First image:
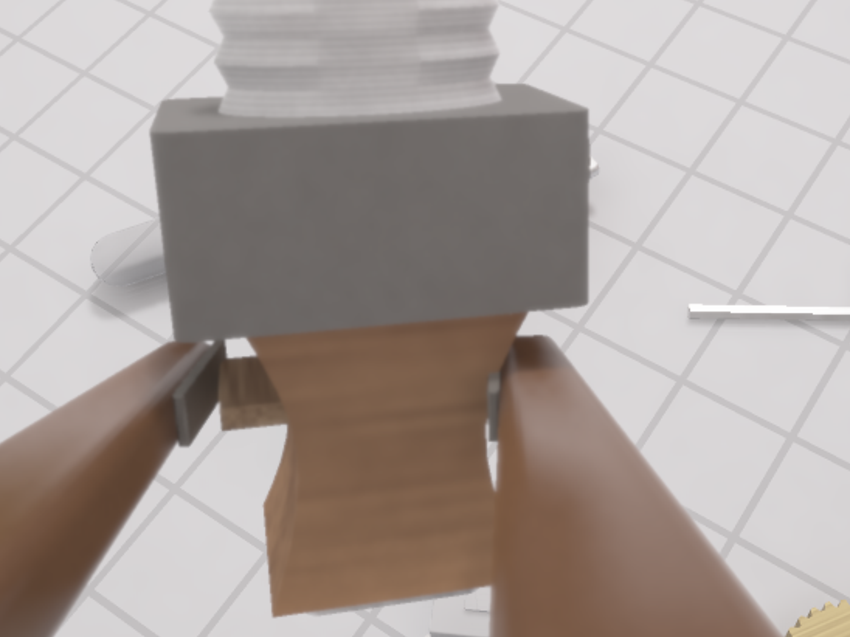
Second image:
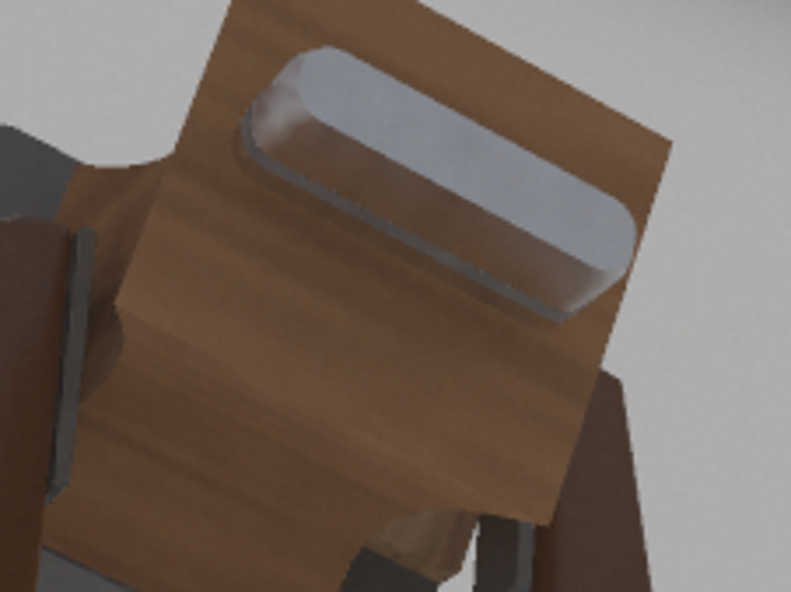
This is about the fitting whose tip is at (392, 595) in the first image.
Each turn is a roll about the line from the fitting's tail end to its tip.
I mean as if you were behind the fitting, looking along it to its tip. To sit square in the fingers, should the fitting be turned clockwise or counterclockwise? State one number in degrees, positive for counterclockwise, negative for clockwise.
-14.1

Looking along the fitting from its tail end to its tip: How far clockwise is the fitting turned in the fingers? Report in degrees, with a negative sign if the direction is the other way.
-14.1

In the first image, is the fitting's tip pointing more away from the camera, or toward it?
Away
